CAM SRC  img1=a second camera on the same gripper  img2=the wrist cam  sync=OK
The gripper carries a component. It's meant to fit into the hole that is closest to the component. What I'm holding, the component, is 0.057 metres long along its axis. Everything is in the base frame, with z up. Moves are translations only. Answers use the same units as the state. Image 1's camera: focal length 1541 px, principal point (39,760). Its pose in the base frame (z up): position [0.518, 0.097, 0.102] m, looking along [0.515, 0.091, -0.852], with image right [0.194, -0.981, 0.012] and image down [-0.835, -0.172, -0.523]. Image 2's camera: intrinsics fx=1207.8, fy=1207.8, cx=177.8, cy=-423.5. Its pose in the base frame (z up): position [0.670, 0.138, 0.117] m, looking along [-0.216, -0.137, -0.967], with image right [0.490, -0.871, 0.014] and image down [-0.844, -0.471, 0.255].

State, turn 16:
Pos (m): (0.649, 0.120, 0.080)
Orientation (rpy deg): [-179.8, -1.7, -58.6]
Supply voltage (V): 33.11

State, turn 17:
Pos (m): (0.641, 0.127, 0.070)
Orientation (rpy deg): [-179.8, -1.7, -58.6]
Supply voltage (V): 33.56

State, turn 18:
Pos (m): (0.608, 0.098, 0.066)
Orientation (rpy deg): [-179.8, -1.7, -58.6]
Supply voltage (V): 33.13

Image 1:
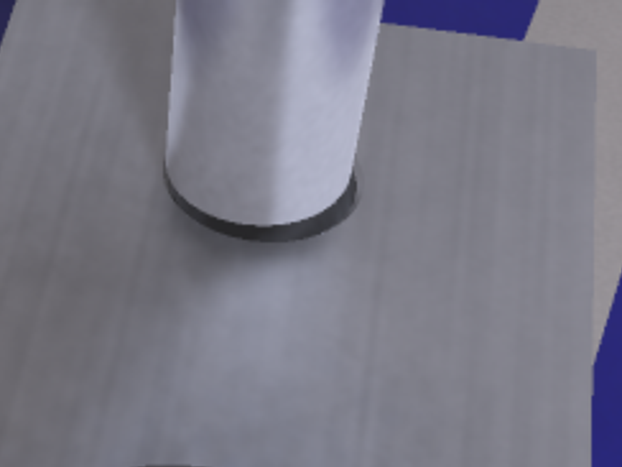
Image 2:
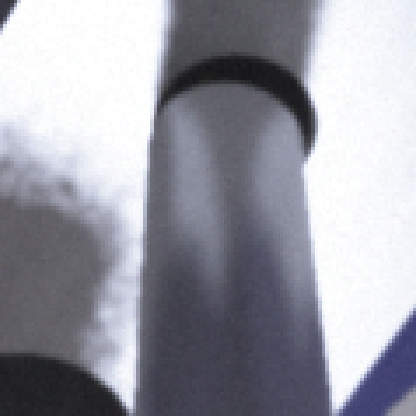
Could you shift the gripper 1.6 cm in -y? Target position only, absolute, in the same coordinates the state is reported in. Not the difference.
(0.608, 0.082, 0.066)

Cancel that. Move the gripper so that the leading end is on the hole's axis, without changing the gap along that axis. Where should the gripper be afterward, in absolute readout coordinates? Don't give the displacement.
(0.609, 0.098, 0.066)
